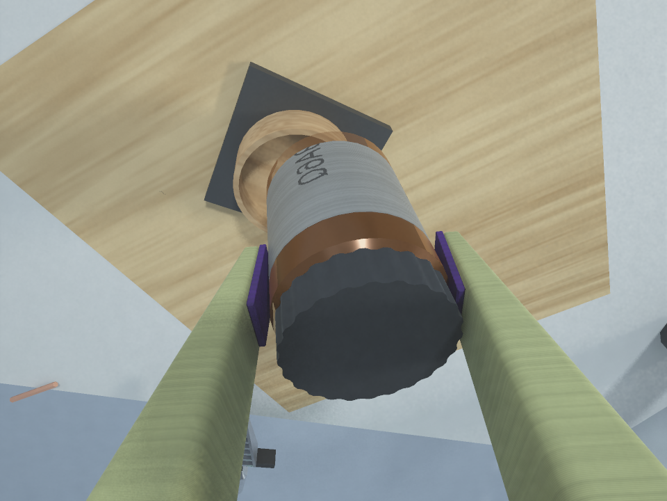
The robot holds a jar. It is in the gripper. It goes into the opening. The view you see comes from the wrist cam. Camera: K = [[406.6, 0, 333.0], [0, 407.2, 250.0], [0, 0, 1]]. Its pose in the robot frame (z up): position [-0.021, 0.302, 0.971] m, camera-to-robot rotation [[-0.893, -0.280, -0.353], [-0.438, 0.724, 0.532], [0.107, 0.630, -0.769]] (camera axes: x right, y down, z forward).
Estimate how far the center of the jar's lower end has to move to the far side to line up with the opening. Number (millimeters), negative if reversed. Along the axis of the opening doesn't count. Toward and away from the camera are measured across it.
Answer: 11.4
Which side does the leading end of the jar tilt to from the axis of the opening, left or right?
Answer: Left
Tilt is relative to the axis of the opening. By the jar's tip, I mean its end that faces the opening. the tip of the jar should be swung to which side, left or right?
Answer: right
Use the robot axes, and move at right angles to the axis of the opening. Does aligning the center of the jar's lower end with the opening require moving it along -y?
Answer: No
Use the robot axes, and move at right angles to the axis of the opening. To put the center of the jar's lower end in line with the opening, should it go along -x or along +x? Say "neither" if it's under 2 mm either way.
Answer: +x
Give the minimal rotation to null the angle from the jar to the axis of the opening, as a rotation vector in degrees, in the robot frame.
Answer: [0, 2, 0]
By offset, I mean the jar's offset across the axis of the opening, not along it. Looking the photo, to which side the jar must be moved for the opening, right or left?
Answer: Left
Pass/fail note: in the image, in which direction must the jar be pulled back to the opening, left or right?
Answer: Left
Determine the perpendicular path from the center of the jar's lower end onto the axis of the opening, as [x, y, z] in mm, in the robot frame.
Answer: [6.7, 17.3, 0.0]
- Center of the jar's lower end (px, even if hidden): (330, 189)
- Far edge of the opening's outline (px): (304, 234)
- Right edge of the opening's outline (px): (353, 181)
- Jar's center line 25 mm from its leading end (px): (339, 225)
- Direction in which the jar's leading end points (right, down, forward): [-0.14, -0.64, 0.76]
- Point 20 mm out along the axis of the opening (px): (298, 212)
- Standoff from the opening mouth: 23.5 mm
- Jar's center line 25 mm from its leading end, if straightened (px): (337, 225)
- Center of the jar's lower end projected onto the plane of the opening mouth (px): (325, 163)
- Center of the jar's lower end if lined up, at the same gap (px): (299, 216)
